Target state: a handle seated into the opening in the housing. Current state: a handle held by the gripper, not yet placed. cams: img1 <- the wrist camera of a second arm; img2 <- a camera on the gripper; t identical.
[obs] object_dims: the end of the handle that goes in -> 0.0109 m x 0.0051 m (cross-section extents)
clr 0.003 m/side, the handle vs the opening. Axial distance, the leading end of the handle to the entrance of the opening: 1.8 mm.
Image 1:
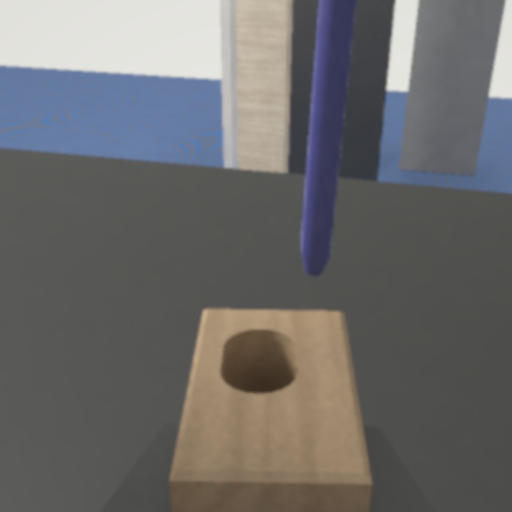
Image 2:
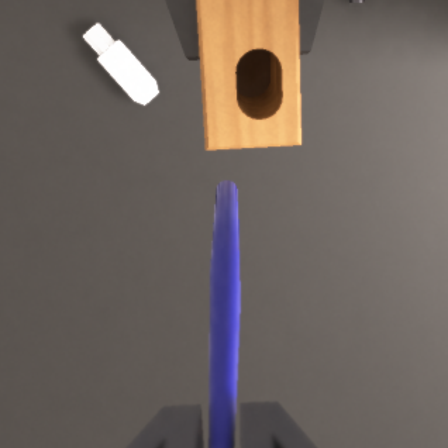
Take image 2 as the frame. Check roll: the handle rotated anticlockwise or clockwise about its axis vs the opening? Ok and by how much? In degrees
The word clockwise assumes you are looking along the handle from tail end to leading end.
0°
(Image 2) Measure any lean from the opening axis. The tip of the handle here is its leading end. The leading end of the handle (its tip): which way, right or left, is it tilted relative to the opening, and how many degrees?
Right, 2°
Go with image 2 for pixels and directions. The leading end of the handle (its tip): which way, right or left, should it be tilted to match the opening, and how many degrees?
Left, 2°
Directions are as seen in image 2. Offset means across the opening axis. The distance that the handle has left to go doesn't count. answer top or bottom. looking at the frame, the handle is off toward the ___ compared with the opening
bottom
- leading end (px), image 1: (313, 268)
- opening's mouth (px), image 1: (259, 359)
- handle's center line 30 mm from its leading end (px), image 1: (328, 99)
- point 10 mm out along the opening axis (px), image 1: (259, 300)
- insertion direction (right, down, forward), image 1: [-0.01, 0.86, 0.51]
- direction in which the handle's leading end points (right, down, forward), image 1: [-0.05, 0.86, 0.51]
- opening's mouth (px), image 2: (259, 84)
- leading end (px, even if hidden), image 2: (227, 197)
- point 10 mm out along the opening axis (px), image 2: (262, 90)
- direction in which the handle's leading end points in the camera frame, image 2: [0.00, -0.31, 0.95]
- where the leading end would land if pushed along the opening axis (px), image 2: (227, 195)
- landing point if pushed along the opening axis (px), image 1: (313, 276)
